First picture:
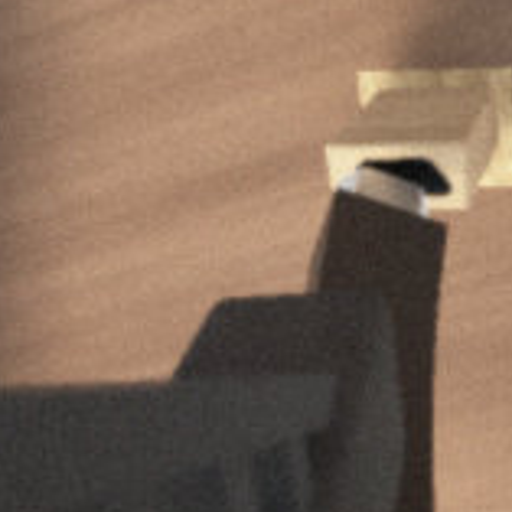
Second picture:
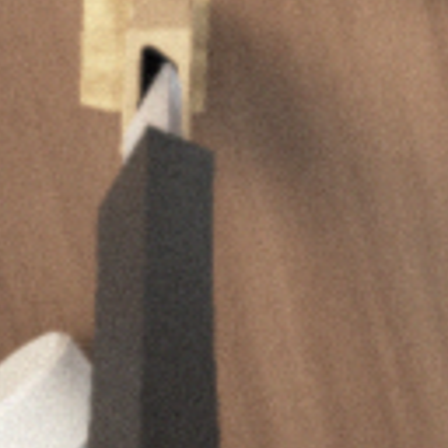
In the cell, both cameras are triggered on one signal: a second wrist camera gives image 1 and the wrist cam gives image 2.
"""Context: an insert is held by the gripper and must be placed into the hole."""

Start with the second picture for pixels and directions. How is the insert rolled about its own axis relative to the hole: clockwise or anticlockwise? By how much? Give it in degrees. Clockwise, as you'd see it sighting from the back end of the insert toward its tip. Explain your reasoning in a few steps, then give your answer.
Across its tip, its midline runs from (146,97) to (168,107)
Matched to the hole, that would run from (144,102) to (170,102)
So it's rolled about 25° clockwise
Answer: 25° clockwise

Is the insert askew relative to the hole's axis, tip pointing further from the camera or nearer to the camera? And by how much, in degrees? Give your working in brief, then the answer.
If it were straight, the insert would be seen about 18° from end-on
It's seen about 29° from end-on
Its back end leans 29 - 18 = 11° further from the camera, so its tip points nearer to the camera
Answer: 11° nearer

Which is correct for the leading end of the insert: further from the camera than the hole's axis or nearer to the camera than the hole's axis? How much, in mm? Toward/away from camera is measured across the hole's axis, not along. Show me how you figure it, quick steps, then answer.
The second picture: tip at (157,102), hole at (157,95)
The first picture: tip at (388,188), hole at (397,177)
Let g be the gap along the axis, d the offset away from the second picture's camera, and s the offset to the right in the second picture
s ≈ 0.0 mm
In the second picture it looks 0.8 mm out along the axis: 0.3 g + 0.95 d = 0.8
In the first picture it looks 1.5 mm out along the axis: 0.39 g - 0.56 d - 0.73 s = 1.5
Solving: g = 3.5 mm, d = -0.3 mm
Answer: 0.3 mm nearer
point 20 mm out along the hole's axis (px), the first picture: (350,245)
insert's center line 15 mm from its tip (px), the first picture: (380,235)
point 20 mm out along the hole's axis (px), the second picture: (154,155)
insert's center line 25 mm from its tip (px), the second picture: (155,229)
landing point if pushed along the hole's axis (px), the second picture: (157,93)
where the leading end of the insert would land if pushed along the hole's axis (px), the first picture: (395,177)

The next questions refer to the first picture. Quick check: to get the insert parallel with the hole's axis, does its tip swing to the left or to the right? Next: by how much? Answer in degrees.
11° right
